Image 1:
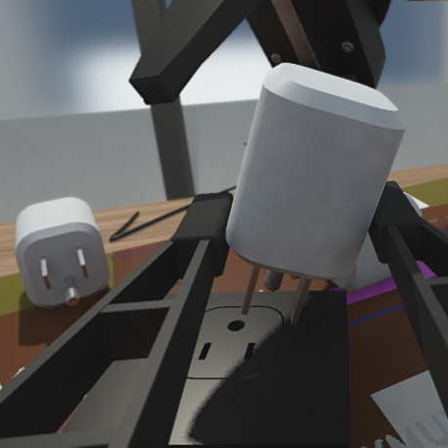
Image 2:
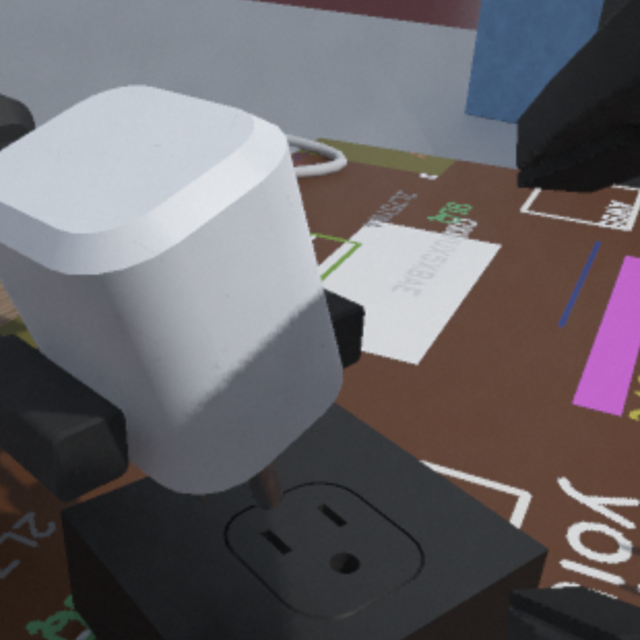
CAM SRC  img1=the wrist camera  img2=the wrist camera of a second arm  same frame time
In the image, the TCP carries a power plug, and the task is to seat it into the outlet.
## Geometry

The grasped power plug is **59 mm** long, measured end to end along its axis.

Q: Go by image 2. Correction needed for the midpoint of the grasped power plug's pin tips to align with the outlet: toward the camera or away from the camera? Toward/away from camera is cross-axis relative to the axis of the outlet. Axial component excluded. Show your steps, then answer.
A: Image 2: tip at (244, 483), outlet at (322, 544)
Image 1: tip at (270, 300), outlet at (231, 338)
Let g be the gap along the axis, d the offset away from image 2's camera, and s the offset to the right in image 2
s ≈ -13.5 mm
In image 2 it looks 8.5 mm out along the axis: 0.75 g + 0.66 d + 0.04 s = 8.5
In image 1 it looks 7.5 mm out along the axis: 0.79 g - 0.32 d + 0.52 s = 7.5
Solving: g = 16.4 mm, d = -4.9 mm
Final answer: away

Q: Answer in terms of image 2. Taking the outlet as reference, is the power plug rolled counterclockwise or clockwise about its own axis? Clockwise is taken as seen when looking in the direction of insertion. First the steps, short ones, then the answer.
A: Across its tip, its midline runs from (213, 512) to (275, 455)
Matched to the outlet, that would run from (210, 509) to (278, 457)
So it's rolled about 7° counterclockwise
Final answer: counterclockwise

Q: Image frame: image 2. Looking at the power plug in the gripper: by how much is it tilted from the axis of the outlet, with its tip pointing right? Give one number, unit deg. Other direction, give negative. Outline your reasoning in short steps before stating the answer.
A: Tip at (244, 483)
50 mm back along its center line: (138, 220)
If it were straight, that would be at (249, 174)
The difference has a component of 101.5 px left
At about 8.03 px/mm, that's 101.5 / 8.03 = 12.6 mm
Its upper end leans asin(12.6 / 50) = 15° that way, so its tip points right
Final answer: 15

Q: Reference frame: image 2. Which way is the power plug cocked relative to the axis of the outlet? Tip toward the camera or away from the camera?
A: away
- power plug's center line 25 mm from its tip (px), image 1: (295, 218)
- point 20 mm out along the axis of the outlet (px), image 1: (223, 279)
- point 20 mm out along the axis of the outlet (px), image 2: (330, 451)
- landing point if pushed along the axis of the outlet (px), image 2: (243, 559)
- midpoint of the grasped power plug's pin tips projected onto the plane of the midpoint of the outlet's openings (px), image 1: (275, 349)
